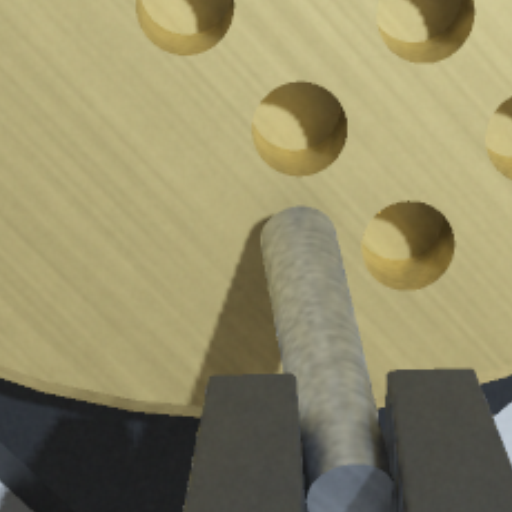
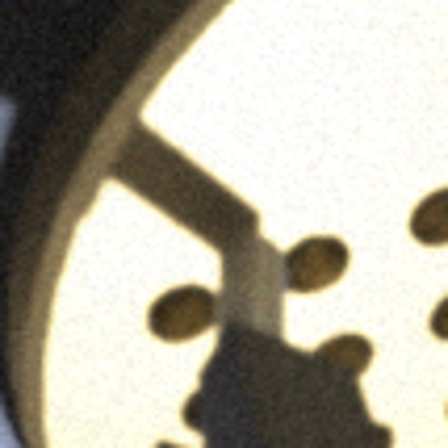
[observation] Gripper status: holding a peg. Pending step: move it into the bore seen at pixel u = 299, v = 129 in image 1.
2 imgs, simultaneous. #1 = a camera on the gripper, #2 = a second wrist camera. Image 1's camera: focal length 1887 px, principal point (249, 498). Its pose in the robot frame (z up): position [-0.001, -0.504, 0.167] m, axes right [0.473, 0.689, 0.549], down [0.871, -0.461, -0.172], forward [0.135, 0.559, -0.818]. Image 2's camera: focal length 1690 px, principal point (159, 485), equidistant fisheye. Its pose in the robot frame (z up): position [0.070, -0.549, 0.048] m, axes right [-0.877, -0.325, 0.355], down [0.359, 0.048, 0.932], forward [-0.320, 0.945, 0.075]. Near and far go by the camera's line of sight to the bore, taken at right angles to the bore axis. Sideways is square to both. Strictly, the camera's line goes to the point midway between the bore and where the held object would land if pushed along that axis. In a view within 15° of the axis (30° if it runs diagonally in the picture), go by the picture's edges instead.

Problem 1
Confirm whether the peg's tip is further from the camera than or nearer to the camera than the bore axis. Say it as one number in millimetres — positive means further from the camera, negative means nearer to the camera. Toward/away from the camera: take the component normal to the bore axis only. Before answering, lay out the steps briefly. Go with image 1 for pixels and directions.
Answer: Image 1: leading end at (298, 238), bore at (299, 129)
Image 2: leading end at (251, 260), bore at (314, 264)
Let g be the gap along the axis, d the offset away from image 1's camera, and s the offset to the right in image 1
s ≈ -1.5 mm
In image 1 it looks 8.8 mm out along the axis: 0.24 g + 0.97 d + 0.02 s = 8.8
In image 2 it looks -3.1 mm out along the axis: 0.67 g - 0.51 d + 0.54 s = -3.1
Solving: g = 3.0 mm, d = 8.4 mm
Final answer: 8.4
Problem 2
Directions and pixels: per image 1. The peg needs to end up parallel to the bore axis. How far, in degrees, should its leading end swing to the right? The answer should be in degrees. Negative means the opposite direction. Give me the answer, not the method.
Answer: 2
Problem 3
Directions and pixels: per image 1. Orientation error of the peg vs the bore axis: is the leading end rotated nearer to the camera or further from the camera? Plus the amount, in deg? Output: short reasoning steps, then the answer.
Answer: Leading end at (298, 238)
30 mm back along its center line: (345, 472)
If it were straight, that would be at (315, 365)
The difference has a component of 118.5 px further from the camera
At about 12.99 px/mm, that's 118.5 / 12.99 = 9.1 mm
Its back end leans asin(9.1 / 30) = 18° that way, so its leading end points nearer to the camera
Final answer: Nearer, 18 degrees
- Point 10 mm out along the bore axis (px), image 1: (304, 160)
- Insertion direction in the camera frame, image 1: [-0.02, -0.42, 0.91]
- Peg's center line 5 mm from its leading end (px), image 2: (251, 290)
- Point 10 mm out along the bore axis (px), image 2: (347, 327)
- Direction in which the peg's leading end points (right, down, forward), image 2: [0.06, -0.66, 0.75]
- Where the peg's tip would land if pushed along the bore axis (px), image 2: (243, 242)
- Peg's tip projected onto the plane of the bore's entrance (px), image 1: (296, 228)
